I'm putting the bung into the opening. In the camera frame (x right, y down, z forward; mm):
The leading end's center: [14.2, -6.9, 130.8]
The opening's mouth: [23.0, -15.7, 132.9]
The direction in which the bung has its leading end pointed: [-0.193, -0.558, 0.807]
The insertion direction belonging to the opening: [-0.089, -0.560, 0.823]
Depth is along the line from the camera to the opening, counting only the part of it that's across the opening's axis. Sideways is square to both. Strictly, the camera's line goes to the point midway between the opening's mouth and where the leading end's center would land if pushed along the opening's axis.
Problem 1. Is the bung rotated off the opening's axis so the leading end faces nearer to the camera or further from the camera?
nearer

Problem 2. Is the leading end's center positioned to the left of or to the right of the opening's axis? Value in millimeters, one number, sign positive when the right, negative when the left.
-11.0

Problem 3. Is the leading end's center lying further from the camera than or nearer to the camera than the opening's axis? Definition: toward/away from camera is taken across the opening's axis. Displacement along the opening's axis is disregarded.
further

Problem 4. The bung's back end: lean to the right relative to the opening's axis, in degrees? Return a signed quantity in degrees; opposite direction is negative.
5
